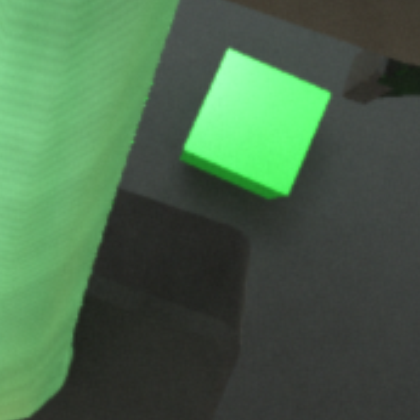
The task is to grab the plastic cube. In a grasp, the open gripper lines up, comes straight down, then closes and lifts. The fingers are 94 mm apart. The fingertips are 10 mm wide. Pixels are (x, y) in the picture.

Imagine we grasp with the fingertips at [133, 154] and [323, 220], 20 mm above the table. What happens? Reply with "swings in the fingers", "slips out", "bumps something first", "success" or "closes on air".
slips out
